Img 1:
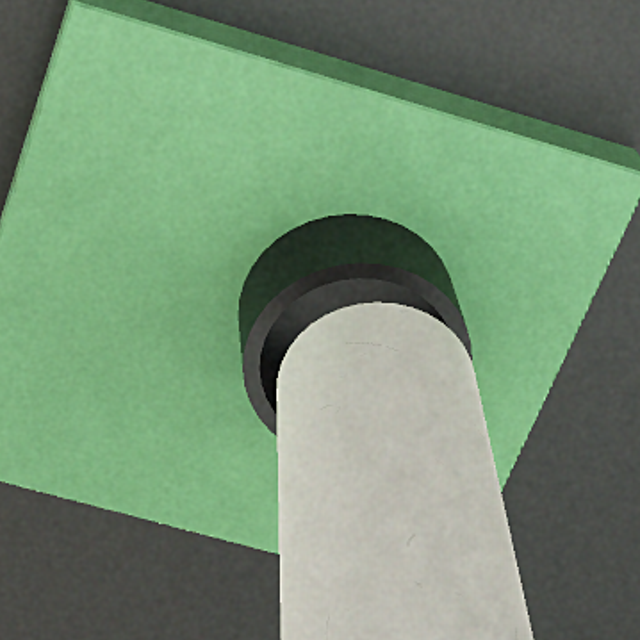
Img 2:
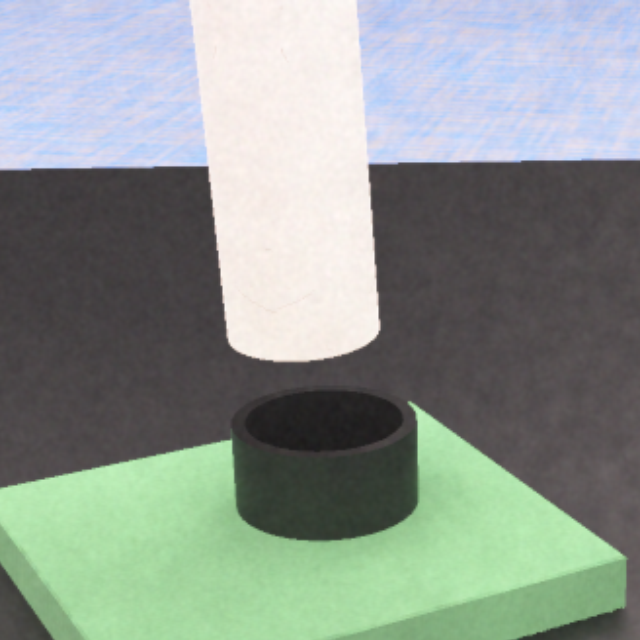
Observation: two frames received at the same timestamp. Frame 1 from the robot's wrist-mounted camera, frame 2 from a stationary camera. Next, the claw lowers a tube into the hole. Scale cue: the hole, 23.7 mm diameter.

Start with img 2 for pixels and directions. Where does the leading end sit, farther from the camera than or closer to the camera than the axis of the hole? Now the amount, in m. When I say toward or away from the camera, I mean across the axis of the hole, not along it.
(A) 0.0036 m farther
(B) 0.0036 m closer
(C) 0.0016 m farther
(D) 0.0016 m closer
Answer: A
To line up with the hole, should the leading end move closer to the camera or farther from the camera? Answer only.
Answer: closer
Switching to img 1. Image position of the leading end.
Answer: (375, 389)
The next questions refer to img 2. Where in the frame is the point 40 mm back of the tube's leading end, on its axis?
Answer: (279, 63)
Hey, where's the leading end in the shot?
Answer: (304, 331)
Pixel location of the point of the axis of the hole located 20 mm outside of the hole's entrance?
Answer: (318, 292)
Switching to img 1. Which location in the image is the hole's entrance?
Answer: (357, 365)
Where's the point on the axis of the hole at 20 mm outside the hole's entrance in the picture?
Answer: (376, 458)
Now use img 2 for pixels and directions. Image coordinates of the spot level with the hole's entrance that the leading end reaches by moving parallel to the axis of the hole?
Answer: (308, 411)
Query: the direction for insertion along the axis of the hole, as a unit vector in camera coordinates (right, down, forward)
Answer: [-0.01, 0.91, 0.41]
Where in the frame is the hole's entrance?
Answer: (324, 419)
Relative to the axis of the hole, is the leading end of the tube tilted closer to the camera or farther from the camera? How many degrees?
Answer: farther, 2°
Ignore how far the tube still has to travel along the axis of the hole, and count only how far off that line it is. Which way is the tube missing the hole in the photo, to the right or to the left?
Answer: It's missing it to the left.
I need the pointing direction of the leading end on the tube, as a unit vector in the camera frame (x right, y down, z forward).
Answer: [0.02, 0.89, 0.45]
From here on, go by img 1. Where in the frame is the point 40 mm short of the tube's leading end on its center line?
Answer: (402, 616)
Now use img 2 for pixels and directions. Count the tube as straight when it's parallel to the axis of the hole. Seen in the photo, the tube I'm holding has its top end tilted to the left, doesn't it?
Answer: Yes
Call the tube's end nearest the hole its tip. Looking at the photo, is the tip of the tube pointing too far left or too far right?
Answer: It's pointing too far right.
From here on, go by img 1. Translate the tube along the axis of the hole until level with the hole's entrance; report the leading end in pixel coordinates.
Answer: (363, 334)
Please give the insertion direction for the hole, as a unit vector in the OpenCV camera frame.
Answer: [-0.01, -0.40, 0.91]
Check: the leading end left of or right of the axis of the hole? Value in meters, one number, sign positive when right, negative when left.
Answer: 0.0015
